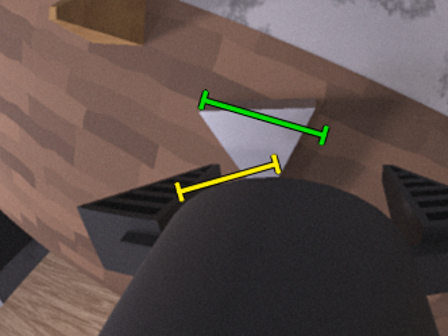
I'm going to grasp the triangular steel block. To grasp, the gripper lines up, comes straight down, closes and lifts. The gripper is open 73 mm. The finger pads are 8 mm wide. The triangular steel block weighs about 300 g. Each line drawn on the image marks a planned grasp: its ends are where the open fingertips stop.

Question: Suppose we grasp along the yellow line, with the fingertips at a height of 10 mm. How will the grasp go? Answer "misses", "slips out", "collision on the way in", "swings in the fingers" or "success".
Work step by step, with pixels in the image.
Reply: Open fingertips: [179, 191] and [276, 164]
Way in: a finger hits the triangular steel block at [277, 164].
Answer: collision on the way in
